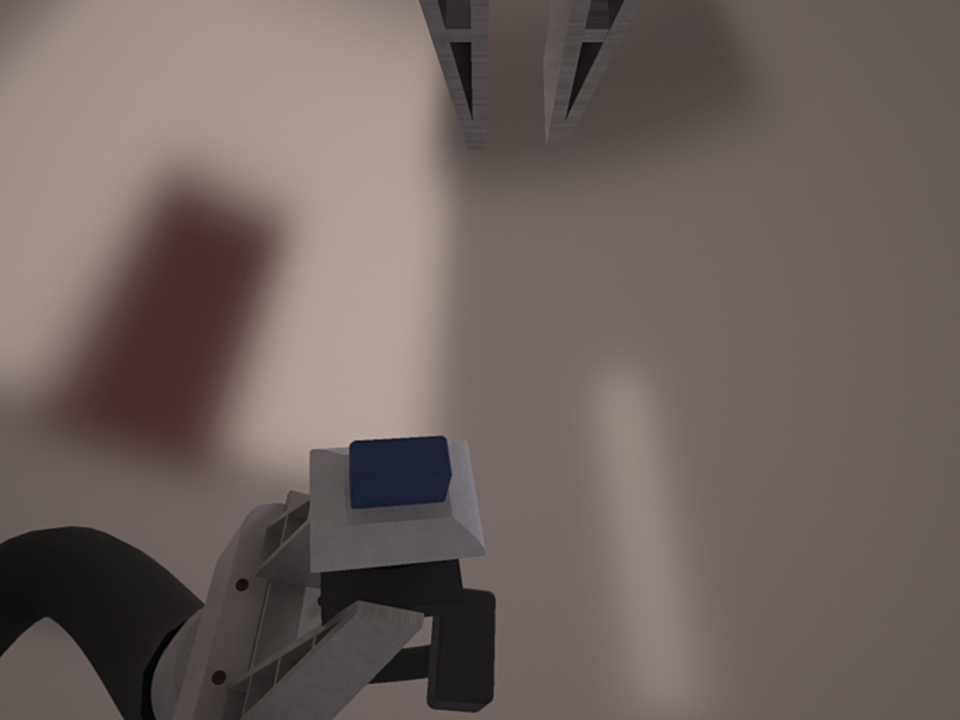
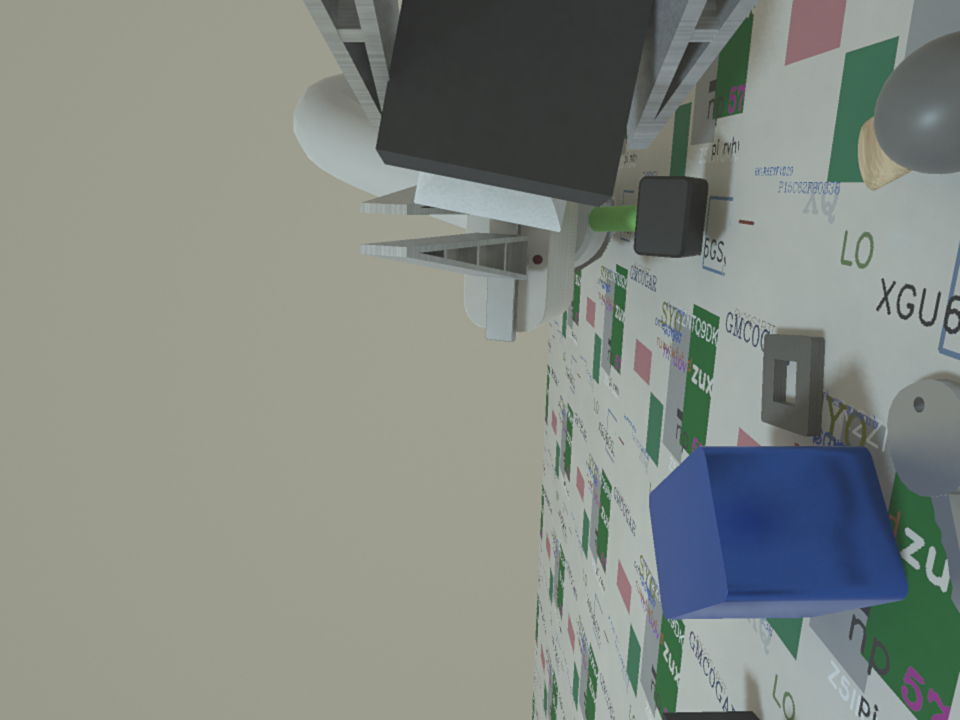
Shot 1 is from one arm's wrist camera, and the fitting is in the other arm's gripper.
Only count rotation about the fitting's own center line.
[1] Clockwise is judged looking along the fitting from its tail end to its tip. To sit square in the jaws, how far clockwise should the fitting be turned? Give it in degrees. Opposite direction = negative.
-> -11
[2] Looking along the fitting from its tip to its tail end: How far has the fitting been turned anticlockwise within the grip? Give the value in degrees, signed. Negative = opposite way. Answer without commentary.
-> 11
